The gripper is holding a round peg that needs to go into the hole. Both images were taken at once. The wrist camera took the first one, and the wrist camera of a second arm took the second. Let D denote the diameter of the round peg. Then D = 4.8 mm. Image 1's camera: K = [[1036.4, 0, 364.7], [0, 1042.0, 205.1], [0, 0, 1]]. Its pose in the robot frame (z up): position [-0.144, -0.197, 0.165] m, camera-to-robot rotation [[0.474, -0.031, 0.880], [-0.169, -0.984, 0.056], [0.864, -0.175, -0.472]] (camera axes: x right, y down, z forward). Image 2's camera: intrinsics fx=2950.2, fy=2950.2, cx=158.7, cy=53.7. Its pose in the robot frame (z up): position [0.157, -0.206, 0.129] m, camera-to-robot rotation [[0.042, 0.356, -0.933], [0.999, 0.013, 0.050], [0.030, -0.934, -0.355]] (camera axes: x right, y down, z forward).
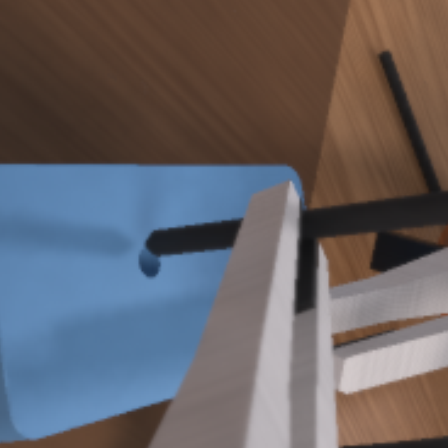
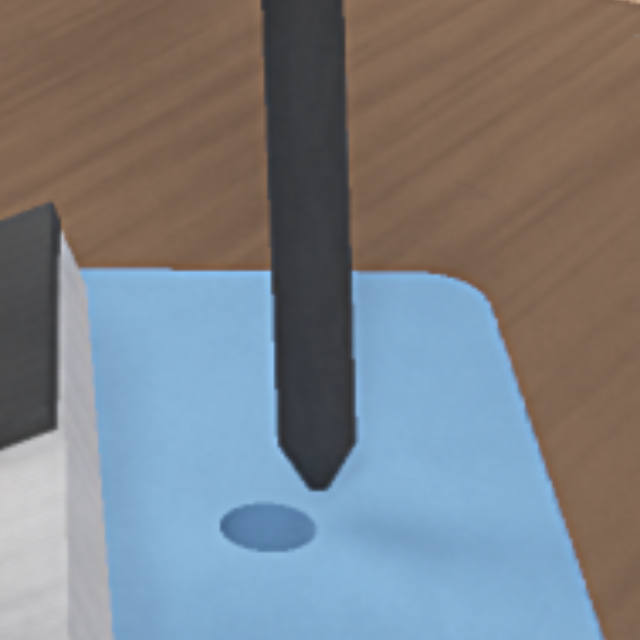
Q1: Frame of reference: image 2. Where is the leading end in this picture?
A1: [318, 487]
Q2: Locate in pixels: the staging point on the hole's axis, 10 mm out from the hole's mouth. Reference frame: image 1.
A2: [192, 253]
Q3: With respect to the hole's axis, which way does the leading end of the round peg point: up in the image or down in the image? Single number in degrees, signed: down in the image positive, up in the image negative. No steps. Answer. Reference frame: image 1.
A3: -3.2
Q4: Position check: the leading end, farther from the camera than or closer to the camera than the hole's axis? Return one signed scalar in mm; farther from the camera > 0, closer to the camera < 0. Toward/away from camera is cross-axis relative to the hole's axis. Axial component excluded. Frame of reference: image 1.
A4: -1.6
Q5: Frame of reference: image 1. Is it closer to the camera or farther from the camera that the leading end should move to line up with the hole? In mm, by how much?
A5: 1.6 mm farther
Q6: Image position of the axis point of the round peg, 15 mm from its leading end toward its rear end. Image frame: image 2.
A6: [310, 247]
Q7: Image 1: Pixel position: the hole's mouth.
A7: [149, 262]
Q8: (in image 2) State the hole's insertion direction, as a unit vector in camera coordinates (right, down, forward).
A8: [-0.03, 0.93, 0.36]
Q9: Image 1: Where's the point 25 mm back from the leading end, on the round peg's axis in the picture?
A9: [248, 232]
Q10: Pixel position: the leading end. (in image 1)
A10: [147, 244]
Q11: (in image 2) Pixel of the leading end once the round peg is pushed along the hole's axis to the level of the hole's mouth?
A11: [317, 512]
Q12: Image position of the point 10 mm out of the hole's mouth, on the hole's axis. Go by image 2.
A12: [275, 377]
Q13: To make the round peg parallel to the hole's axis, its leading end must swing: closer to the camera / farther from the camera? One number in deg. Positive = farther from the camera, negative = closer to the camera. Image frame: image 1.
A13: -8.9
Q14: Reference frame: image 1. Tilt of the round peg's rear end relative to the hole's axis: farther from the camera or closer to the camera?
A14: Closer
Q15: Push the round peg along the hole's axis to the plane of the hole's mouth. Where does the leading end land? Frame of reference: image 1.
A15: [140, 245]
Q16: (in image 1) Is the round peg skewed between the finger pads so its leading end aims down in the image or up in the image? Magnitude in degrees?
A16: 0.0°
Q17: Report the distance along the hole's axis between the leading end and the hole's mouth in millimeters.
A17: 1.7 mm
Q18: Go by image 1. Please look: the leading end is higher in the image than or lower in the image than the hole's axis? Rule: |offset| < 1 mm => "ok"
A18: Higher
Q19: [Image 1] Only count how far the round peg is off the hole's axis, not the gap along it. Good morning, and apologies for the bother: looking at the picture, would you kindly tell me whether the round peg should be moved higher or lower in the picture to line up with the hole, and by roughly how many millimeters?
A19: Lower, by 3.2 mm
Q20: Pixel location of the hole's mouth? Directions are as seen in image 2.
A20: [268, 527]
